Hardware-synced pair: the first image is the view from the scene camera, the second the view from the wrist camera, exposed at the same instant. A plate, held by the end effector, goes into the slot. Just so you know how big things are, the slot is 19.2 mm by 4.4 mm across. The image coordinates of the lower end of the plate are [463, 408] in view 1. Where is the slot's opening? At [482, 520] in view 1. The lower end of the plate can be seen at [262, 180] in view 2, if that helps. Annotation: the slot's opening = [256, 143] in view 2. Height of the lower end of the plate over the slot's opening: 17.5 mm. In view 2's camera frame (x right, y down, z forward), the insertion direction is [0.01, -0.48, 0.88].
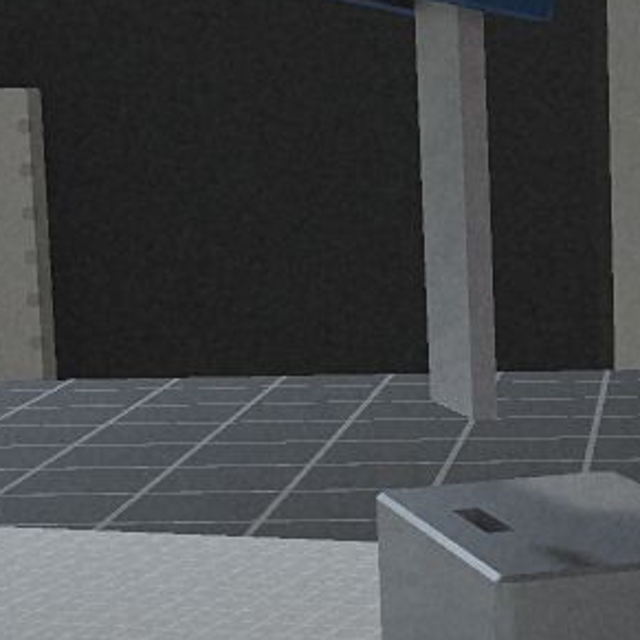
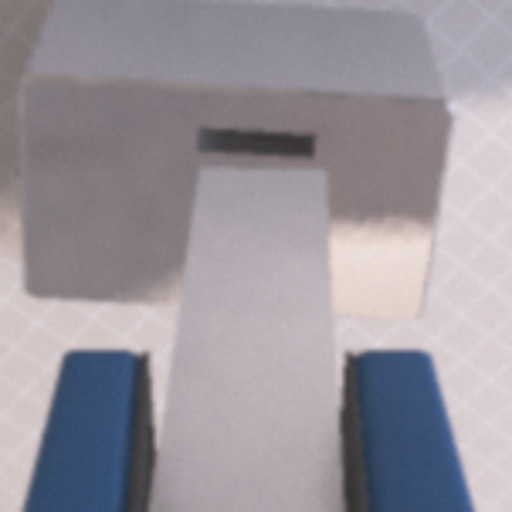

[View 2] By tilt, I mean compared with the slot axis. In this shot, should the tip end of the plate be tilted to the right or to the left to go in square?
It should be tilted to the left.
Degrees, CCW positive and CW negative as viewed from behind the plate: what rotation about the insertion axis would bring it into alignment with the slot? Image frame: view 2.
-4°
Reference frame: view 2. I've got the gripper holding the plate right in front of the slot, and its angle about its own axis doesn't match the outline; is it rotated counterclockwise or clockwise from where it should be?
It's rotated 4° counterclockwise from where it should be.
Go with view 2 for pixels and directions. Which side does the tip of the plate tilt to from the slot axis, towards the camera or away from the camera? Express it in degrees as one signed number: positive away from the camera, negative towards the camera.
+1
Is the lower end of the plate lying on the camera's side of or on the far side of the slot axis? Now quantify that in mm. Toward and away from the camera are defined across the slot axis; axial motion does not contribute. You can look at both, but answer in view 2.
camera's side, 2.4 mm
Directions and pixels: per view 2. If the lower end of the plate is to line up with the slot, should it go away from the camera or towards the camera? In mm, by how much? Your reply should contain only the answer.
away, 2.4 mm
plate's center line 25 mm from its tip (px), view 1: [457, 247]
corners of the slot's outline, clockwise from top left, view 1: [451, 510], [478, 507], [515, 530], [487, 533]
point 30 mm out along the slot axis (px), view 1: [477, 327]
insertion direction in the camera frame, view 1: [0.03, 0.99, 0.14]
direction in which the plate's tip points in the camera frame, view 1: [0.03, 0.98, 0.18]
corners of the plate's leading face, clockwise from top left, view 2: [200, 167], [326, 169], [325, 193], [200, 191]
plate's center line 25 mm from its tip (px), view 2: [258, 264]
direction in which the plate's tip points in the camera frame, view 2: [0.04, -0.46, 0.89]
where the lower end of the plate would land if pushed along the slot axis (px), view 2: [261, 129]
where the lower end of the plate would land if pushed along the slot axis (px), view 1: [466, 521]
